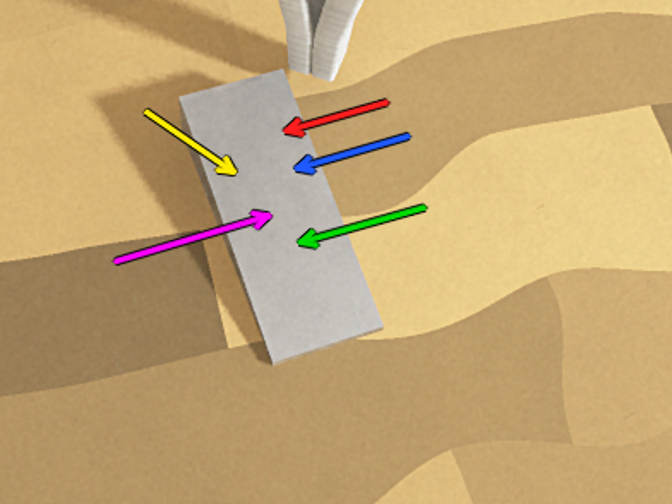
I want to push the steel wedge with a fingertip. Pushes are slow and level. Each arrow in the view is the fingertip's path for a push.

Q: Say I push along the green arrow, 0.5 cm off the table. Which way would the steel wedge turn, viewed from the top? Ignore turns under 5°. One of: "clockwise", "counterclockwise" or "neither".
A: clockwise

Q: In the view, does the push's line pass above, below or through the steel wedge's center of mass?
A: Below it

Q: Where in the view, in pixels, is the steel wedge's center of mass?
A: (265, 186)

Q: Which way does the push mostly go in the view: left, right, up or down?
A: left

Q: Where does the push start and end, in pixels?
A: From (423, 207) to (301, 242)
